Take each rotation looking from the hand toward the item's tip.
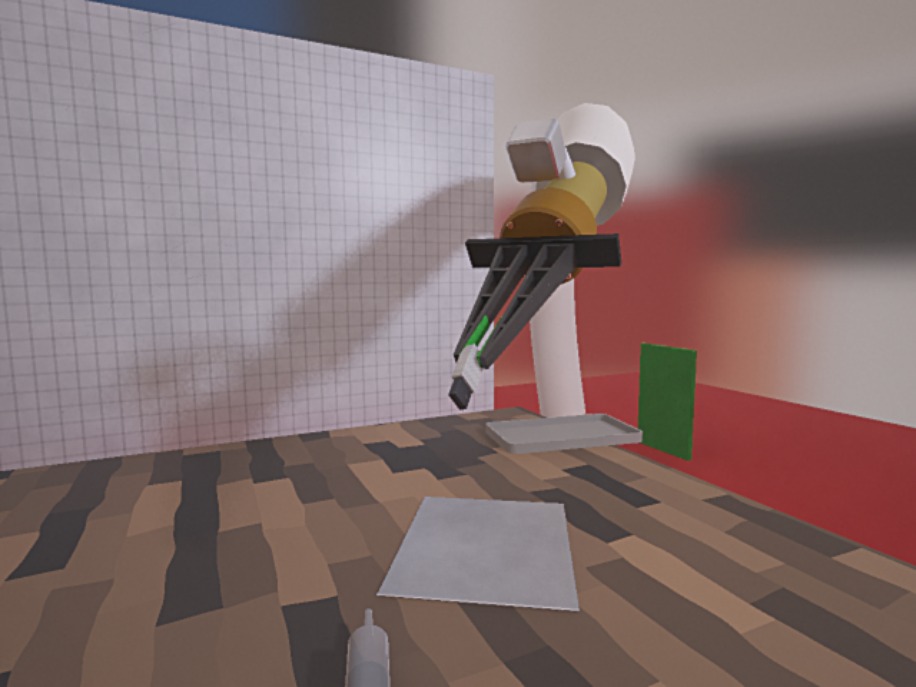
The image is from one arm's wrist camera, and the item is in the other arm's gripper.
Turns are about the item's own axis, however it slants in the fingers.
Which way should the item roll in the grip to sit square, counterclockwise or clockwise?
Counterclockwise
